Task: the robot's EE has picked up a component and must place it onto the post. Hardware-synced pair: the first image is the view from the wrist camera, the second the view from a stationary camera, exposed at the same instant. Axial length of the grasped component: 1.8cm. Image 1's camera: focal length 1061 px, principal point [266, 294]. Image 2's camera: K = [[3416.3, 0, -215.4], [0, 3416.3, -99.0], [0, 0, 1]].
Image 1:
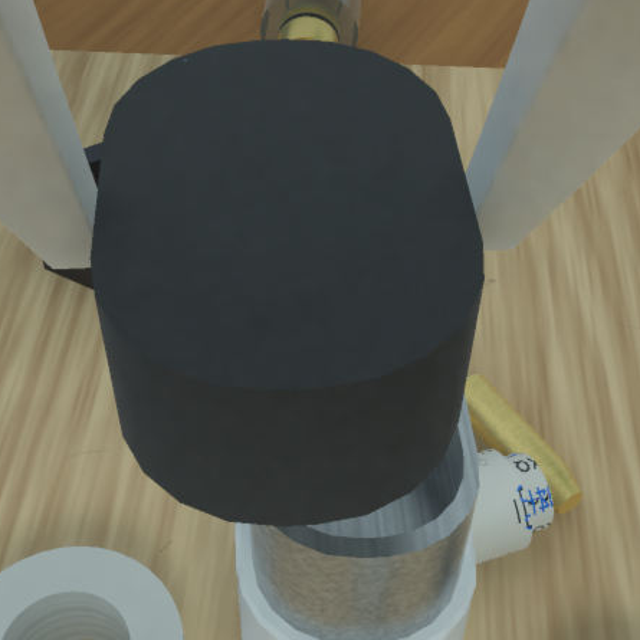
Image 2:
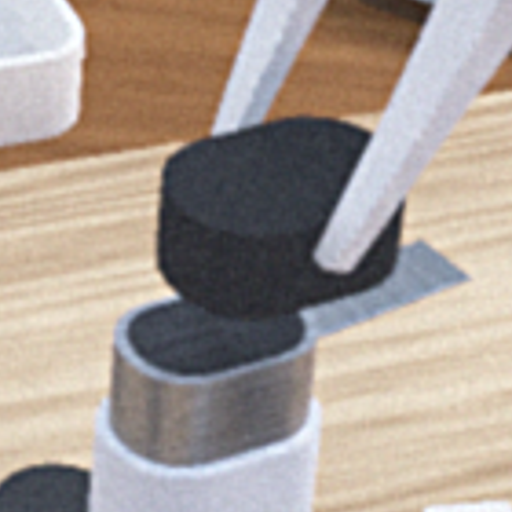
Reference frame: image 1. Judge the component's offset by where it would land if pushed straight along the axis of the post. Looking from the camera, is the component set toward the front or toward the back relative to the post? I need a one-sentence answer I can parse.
It is set toward the front.

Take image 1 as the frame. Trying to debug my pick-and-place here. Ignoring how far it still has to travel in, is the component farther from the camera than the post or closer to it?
Closer

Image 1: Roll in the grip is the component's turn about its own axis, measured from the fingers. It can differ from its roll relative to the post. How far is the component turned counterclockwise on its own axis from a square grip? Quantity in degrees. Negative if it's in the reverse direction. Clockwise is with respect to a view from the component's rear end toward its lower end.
0

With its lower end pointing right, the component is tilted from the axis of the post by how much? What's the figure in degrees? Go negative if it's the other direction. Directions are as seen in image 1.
0
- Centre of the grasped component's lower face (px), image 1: [283, 328]
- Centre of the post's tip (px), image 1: [355, 407]
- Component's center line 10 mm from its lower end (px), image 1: [282, 251]
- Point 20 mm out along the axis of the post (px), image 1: [363, 280]
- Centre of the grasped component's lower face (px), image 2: [276, 257]
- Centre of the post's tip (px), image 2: [216, 330]
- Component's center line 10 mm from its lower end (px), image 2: [281, 210]
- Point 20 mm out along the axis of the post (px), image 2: [225, 238]
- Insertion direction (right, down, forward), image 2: [-0.01, 0.87, 0.50]
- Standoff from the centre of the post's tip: 19.7 mm
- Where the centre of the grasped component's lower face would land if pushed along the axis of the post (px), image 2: [267, 348]
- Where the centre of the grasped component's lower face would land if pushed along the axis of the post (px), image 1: [285, 451]
